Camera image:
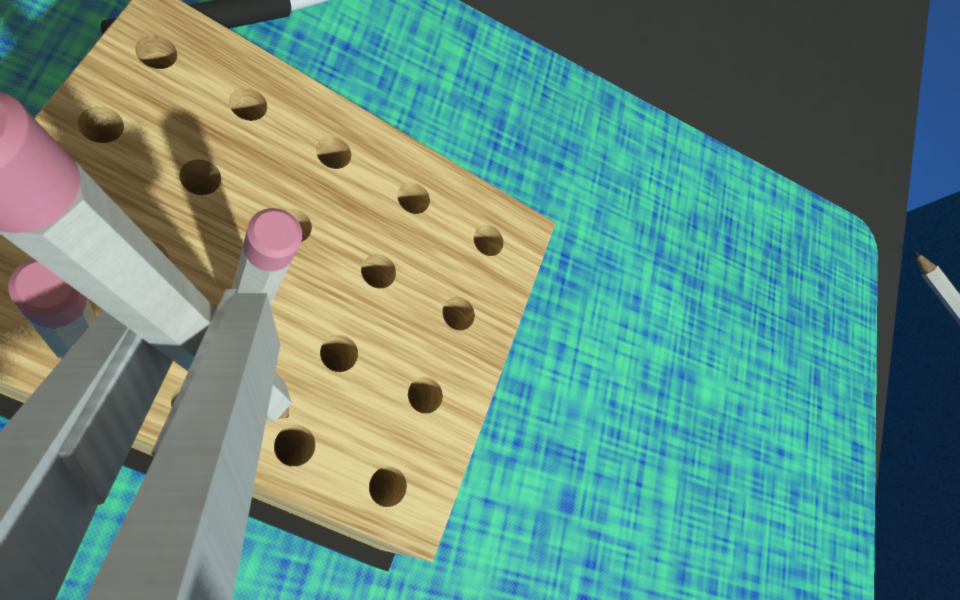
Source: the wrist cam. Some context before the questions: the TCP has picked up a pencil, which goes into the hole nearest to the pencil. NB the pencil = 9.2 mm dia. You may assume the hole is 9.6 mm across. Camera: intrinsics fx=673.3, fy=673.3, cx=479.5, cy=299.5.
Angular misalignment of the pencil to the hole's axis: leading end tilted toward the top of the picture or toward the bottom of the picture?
down

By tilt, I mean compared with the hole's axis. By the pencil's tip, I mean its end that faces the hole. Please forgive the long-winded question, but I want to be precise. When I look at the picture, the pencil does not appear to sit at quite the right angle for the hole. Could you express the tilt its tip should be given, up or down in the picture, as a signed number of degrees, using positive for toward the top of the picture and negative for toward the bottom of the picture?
+6.3°

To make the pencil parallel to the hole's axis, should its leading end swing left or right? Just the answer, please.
left

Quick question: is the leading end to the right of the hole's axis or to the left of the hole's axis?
left

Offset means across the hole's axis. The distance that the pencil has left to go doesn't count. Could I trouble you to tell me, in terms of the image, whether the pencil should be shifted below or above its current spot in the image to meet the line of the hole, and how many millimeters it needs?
Below, 4.9 mm

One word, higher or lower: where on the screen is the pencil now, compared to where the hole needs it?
higher
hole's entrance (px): (294, 445)
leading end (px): (286, 415)
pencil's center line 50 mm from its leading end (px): (194, 334)
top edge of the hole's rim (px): (296, 425)
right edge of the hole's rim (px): (315, 446)
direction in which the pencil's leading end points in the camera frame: [0.00, 0.39, 0.92]
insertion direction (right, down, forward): [-0.40, 0.26, 0.88]

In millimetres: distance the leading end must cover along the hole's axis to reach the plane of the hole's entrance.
Can't tell exactly from nearly end-on: probably 2 to 19 mm. A look from the side would settle it.
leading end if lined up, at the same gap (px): (307, 439)
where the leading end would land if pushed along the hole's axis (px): (276, 423)
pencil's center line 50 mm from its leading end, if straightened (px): (337, 377)
